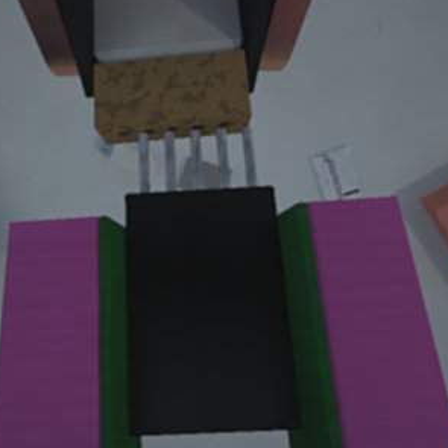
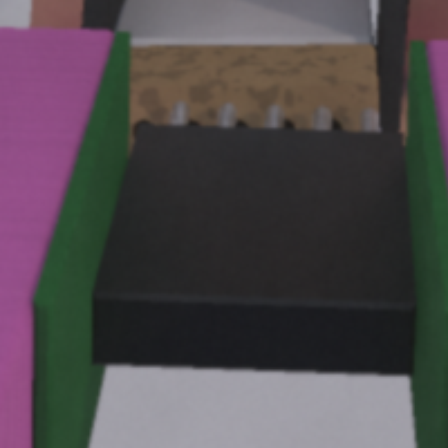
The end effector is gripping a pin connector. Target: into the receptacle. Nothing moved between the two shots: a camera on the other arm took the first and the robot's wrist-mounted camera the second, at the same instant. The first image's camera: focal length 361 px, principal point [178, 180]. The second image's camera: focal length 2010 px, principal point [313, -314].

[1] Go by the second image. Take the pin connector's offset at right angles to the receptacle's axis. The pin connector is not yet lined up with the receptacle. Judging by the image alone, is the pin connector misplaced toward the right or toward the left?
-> Toward the right

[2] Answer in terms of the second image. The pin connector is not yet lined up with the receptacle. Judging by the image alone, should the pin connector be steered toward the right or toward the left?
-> Toward the left

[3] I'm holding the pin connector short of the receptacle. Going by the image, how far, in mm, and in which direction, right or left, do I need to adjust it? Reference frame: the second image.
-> 2.7 mm, left

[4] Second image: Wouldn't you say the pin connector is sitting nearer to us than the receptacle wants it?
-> Yes

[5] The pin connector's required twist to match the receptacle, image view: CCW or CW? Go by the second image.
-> CCW
